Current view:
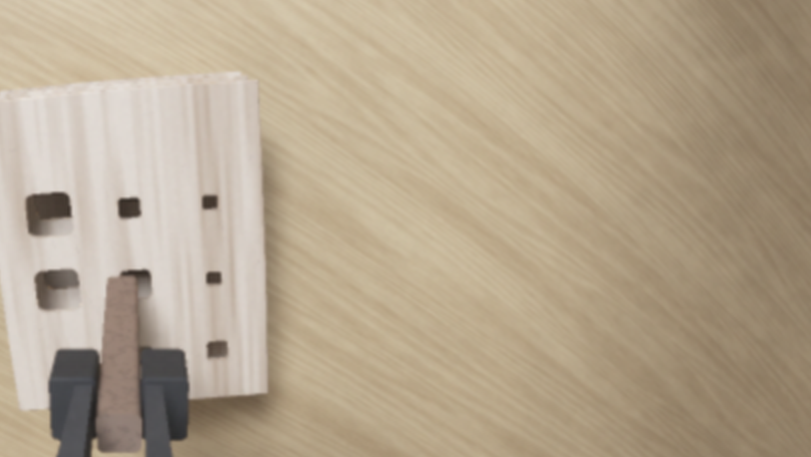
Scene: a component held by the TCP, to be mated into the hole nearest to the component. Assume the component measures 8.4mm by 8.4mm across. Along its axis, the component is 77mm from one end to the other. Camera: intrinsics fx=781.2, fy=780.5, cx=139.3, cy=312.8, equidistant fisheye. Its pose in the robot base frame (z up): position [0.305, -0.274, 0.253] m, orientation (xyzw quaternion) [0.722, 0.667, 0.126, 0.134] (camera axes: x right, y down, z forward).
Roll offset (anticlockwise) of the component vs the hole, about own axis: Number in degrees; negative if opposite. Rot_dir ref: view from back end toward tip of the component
-4
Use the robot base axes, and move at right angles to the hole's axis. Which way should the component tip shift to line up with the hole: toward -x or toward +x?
+x
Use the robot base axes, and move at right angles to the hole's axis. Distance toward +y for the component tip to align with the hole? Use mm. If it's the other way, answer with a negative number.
4
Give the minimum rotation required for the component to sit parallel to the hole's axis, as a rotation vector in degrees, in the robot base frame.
[1, -1, 0]
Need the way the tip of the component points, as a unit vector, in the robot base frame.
[-0.01, -0.01, -1.00]
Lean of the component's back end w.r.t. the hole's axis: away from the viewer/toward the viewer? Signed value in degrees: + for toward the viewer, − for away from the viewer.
-1
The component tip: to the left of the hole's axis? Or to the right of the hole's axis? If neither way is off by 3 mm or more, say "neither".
left
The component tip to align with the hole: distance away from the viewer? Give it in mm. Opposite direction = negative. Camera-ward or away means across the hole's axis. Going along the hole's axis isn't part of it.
2
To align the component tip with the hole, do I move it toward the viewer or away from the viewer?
away
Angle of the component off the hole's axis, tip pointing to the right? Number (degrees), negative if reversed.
-1
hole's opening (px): (135, 284)
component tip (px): (121, 290)
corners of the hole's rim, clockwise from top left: (118, 270), (150, 268), (153, 298), (120, 301)
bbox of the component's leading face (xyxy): [106, 276, 137, 304]
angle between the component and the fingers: 1°
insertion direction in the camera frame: [0.00, -0.36, 0.93]
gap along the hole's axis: 10 mm
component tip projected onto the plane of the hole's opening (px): (122, 278)
